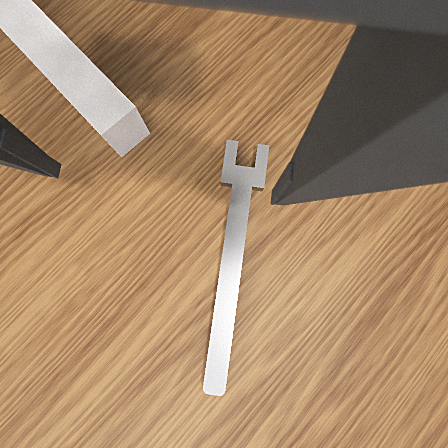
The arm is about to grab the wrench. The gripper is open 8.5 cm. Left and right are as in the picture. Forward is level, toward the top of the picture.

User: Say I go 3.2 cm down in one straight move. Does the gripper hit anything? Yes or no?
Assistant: No
